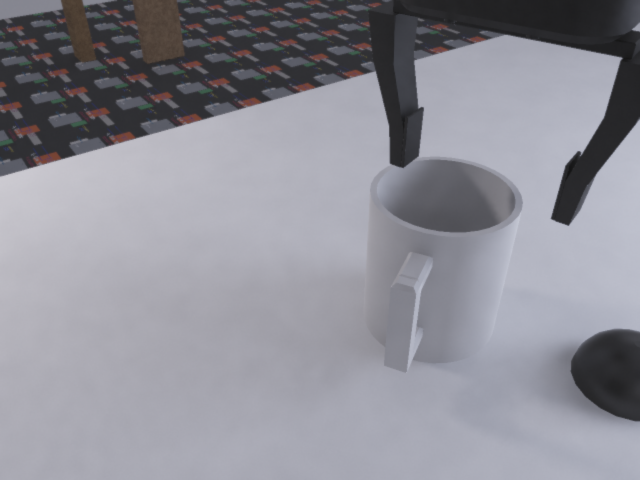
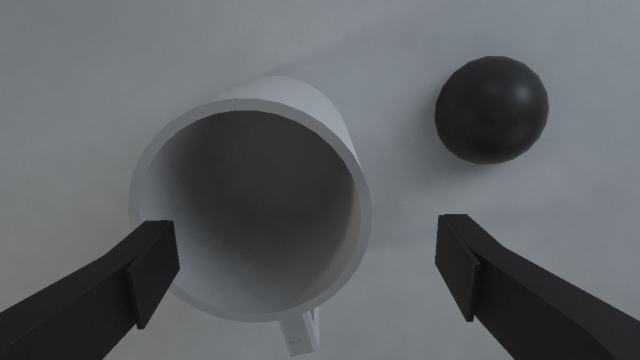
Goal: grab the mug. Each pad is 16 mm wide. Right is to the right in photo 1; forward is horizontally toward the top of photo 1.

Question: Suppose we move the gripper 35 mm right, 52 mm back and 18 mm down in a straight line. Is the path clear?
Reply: No
